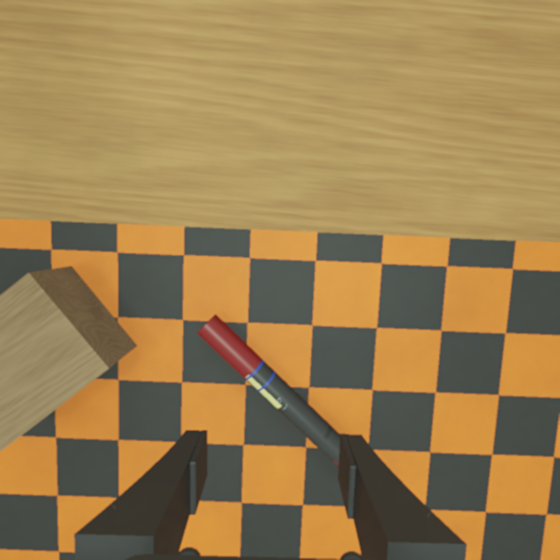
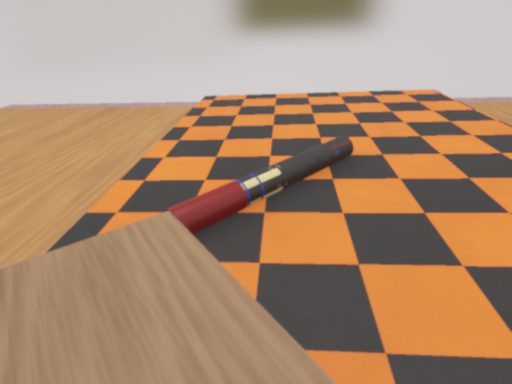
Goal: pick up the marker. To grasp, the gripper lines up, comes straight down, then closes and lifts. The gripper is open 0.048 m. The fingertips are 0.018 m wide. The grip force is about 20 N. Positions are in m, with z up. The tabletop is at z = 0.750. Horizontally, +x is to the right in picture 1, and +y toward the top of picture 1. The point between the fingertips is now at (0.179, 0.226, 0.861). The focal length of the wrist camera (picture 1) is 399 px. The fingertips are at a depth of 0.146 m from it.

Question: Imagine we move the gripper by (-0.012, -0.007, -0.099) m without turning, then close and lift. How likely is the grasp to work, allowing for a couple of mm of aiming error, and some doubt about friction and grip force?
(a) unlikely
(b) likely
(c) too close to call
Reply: c

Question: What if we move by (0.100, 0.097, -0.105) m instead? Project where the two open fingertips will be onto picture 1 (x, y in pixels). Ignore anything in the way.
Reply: (402, 204) and (482, 206)

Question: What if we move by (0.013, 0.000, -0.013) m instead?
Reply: (245, 434) and (365, 437)

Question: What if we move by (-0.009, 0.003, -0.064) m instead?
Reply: (212, 379) and (303, 382)

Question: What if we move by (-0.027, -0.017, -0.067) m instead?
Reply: (179, 414) and (269, 416)
